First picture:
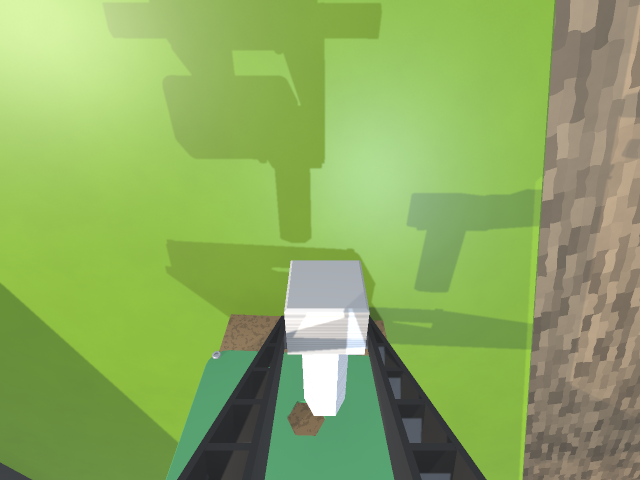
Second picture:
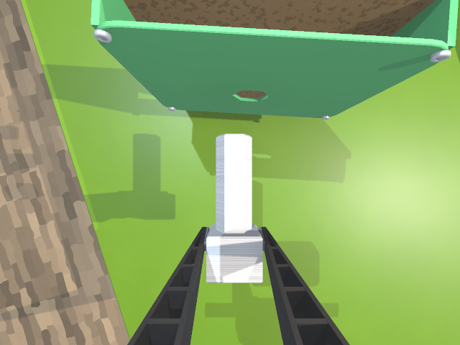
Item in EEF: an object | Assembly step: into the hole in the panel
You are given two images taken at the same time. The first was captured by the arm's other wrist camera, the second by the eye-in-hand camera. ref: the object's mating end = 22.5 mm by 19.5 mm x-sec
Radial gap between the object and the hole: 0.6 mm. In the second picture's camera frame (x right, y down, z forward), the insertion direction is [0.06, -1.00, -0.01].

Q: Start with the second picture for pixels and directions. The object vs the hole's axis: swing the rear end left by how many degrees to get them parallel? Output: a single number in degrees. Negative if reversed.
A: 3
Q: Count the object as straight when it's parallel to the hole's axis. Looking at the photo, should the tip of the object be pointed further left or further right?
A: It should be pointed further right.
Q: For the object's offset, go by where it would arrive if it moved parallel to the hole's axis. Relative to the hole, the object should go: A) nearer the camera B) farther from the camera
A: B
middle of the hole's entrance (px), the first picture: (306, 417)
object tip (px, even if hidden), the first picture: (324, 399)
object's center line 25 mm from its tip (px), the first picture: (324, 371)
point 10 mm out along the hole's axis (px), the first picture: (306, 408)
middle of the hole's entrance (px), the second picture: (250, 96)
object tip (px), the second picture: (234, 135)
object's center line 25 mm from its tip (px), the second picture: (234, 175)
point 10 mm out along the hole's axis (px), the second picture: (250, 111)
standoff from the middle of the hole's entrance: 26.3 mm
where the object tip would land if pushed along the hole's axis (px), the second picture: (236, 93)
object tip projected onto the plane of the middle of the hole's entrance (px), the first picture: (321, 424)
